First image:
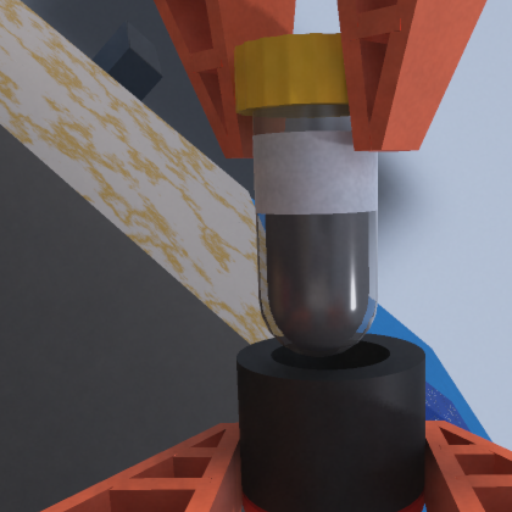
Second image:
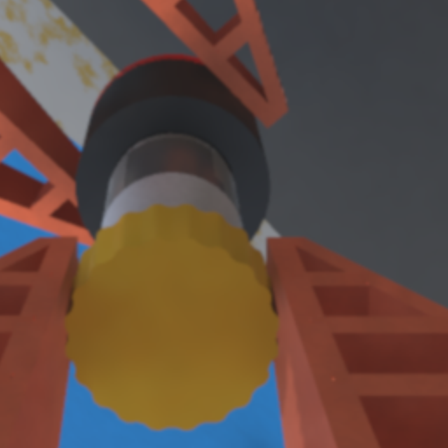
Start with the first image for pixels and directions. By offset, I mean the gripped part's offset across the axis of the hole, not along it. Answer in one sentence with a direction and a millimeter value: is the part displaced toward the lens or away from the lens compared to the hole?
It is displaced 1.9 mm toward the lens.
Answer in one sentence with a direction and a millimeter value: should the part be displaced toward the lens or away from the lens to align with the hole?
It should be displaced 1.9 mm away from the lens.
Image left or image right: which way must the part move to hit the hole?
Image right
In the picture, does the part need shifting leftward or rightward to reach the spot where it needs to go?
It needs shifting rightward.
